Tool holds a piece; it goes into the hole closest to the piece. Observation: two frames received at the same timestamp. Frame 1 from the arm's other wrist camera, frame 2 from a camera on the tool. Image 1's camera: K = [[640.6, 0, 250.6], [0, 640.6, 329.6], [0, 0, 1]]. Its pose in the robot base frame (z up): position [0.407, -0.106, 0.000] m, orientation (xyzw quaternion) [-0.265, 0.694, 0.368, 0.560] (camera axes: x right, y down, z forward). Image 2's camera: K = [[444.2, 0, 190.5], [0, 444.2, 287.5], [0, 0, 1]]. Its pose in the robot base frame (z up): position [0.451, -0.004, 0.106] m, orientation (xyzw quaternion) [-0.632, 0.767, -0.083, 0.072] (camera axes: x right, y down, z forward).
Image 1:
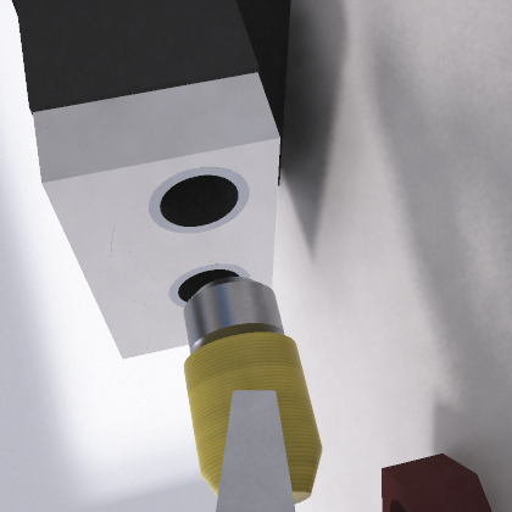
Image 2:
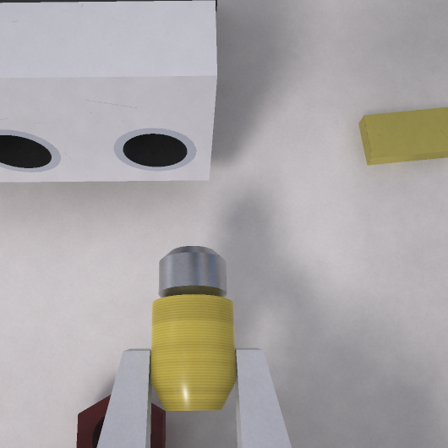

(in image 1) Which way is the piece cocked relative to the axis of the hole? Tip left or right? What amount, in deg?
2.6 deg right
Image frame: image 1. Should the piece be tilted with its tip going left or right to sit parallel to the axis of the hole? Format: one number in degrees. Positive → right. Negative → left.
-2.6
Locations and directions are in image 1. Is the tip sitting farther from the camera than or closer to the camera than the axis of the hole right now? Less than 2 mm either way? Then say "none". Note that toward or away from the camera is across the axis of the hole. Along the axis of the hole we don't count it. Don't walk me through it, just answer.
closer
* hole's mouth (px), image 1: [199, 202]
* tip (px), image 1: [227, 293]
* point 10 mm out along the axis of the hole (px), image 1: [208, 237]
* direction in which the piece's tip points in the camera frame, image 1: [-0.19, -0.88, 0.43]
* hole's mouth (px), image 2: [155, 151]
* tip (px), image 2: [192, 254]
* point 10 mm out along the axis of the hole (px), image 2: [154, 183]
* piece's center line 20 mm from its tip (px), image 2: [192, 327]
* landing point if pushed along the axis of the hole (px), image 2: [191, 150]
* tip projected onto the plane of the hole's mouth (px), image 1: [195, 172]
